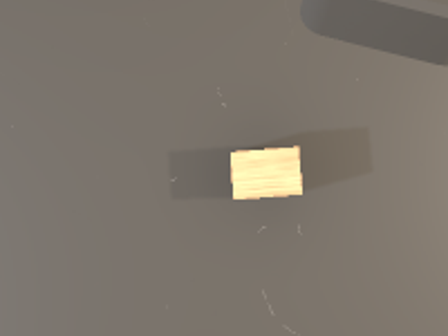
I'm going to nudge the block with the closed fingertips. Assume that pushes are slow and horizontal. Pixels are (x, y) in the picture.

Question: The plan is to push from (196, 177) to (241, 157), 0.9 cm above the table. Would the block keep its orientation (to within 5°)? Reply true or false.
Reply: false
